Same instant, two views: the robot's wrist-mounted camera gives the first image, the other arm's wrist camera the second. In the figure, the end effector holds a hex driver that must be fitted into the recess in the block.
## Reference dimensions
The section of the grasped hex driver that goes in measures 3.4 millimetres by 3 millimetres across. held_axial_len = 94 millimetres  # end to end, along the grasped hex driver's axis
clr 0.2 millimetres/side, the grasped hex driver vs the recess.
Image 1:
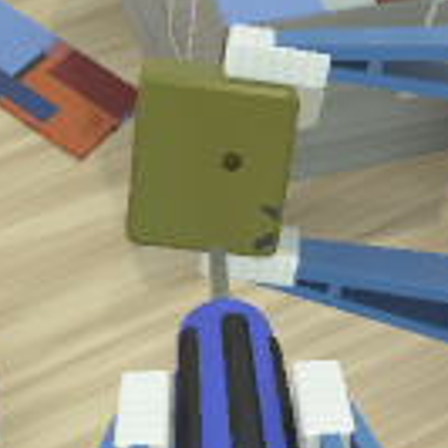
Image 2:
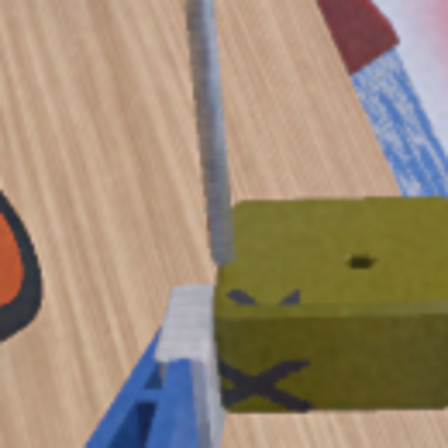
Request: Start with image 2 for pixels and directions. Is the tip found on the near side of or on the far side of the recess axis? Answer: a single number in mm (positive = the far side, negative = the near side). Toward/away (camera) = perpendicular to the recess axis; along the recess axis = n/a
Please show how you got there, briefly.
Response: Image 2: tip at (223, 259), recess at (359, 260)
Image 1: tip at (216, 251), recess at (232, 163)
Let g be the gap along the axis, d the offset away from image 2's camera, and s the offset to the right in image 2
s ≈ -17.6 mm
In image 2 it looks 0.4 mm out along the axis: 0.86 g + 0.52 d + 0.04 s = 0.4
In image 1 it looks -4.7 mm across the axis (right is positive): -0.99 d + 0.17 s = -4.7
Solving: g = 0.2 mm, d = 1.7 mm
Answer: 1.7
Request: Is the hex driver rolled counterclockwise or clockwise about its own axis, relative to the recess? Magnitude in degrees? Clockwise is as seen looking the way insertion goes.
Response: Unclear from this view: probably between 37° clockwise and 6° counterclockwise. I'd look again from closer, or from another side.
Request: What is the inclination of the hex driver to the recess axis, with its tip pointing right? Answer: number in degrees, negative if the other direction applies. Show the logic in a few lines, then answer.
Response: Tip at (223, 259)
30 mm back along its center line: (202, 40)
If it were straight, that would be at (203, 38)
The difference has a component of 0.4 px left
At about 8.66 px/mm, that's 0.4 / 8.66 = 0.0 mm
Its tail end leans asin(0.0 / 30) = 0° that way
Answer: 0
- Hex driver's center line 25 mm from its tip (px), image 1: (221, 304)
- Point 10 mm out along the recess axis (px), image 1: (233, 179)
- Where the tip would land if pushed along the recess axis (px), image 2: (223, 261)
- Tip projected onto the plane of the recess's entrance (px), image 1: (216, 250)
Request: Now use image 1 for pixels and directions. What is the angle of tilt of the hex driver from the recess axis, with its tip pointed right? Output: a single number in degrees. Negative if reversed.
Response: -1
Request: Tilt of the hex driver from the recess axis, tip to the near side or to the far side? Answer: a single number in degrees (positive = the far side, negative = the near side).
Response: 0
